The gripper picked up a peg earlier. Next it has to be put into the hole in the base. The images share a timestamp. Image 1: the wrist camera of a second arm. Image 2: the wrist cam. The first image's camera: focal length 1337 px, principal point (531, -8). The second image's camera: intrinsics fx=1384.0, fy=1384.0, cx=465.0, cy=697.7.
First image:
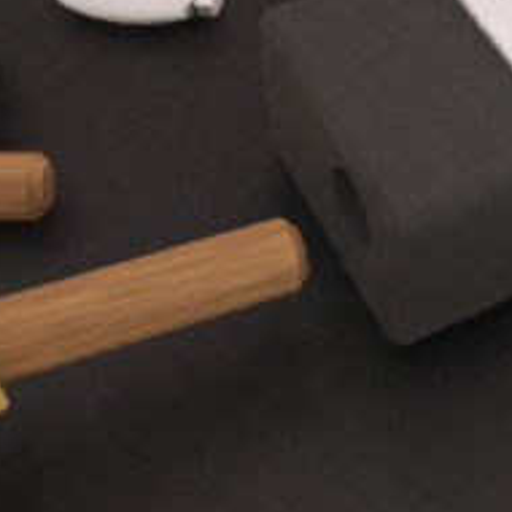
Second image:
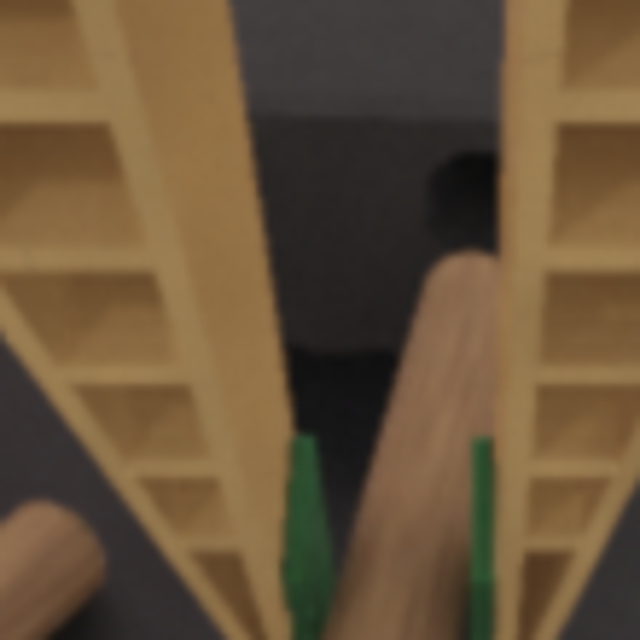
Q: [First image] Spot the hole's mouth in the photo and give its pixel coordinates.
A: (351, 207)
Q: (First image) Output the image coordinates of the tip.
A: (299, 250)
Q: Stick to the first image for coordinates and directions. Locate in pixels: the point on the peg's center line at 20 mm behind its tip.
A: (180, 286)
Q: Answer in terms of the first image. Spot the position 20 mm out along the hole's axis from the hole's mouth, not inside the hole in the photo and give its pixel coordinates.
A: (238, 252)
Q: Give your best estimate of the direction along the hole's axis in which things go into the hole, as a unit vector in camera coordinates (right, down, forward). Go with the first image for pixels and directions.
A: [0.86, -0.30, 0.41]
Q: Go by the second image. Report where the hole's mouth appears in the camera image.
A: (480, 207)
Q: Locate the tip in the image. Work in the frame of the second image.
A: (476, 292)
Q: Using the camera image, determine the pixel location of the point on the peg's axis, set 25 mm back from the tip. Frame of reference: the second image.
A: (448, 409)
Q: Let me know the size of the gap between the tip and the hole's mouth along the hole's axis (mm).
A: 9.8
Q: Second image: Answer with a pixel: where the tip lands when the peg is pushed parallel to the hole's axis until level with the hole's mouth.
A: (480, 248)
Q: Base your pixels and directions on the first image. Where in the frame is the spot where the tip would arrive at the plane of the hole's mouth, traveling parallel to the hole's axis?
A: (353, 228)
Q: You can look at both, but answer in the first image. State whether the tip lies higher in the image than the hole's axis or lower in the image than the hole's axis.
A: lower
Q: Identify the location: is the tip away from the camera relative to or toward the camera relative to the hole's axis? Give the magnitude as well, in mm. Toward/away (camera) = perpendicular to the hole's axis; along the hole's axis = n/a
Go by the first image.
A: 4.5 mm away
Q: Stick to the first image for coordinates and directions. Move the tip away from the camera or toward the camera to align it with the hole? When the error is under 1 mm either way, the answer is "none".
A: toward
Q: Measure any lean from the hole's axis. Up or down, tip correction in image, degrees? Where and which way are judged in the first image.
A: Up 6°
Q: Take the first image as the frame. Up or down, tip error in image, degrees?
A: Down 6°
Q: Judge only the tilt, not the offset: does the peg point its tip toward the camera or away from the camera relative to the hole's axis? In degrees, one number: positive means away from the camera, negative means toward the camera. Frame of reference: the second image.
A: 4
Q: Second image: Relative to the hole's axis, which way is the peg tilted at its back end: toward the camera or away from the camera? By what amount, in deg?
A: 4° toward
